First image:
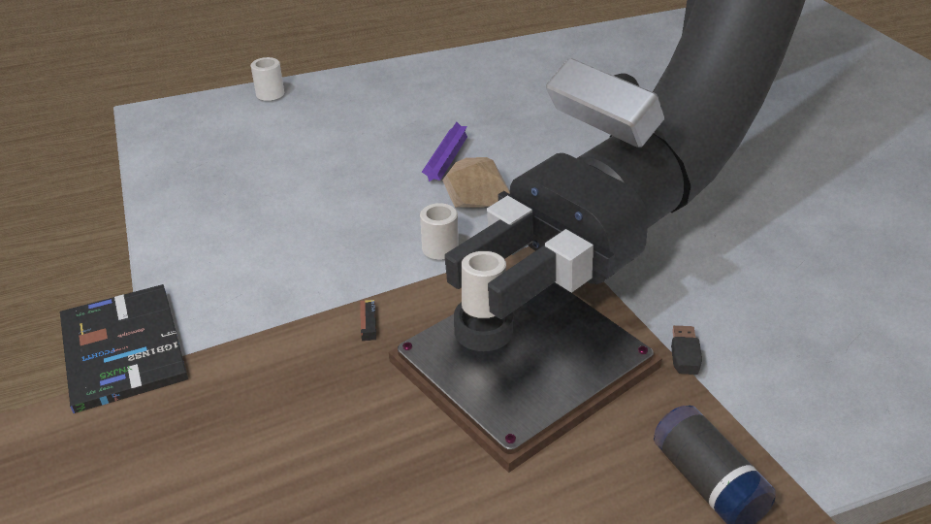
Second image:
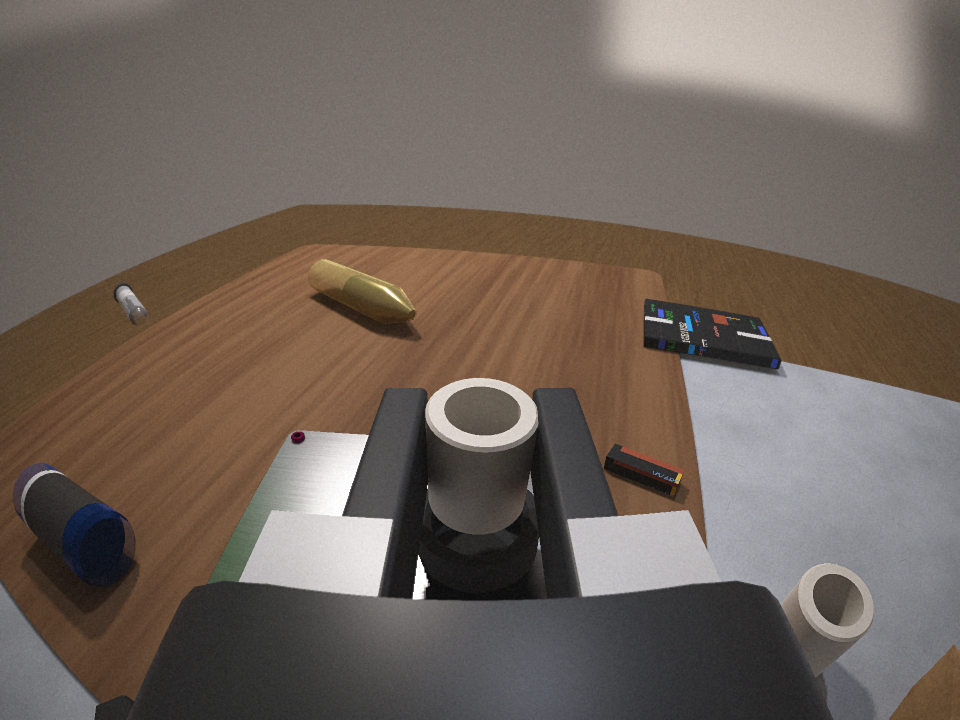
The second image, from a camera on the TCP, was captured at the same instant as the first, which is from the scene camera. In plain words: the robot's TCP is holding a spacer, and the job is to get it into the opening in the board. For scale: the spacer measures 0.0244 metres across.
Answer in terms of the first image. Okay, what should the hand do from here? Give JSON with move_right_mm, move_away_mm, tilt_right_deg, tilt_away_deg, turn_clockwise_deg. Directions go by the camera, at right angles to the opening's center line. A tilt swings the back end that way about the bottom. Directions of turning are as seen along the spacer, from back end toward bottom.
{"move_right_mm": 0.0, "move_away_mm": 0.0, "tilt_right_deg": -1, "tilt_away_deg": -5, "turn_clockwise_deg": 0}
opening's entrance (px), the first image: (483, 314)
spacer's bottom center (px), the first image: (483, 304)
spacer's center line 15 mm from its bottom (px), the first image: (483, 283)
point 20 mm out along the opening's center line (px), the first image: (483, 287)
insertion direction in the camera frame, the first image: [0.02, 0.78, 0.62]
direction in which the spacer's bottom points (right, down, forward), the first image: [0.00, 0.83, 0.56]
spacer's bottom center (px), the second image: (476, 495)
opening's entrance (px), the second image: (477, 514)
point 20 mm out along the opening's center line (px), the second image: (476, 459)
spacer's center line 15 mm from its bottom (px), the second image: (479, 454)
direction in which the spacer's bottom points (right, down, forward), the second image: [-0.05, 0.84, 0.55]
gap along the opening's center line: 7.4 mm
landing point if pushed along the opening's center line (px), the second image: (476, 514)
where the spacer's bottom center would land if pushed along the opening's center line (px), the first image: (483, 314)
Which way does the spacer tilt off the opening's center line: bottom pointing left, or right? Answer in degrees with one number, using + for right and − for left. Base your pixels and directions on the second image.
-3
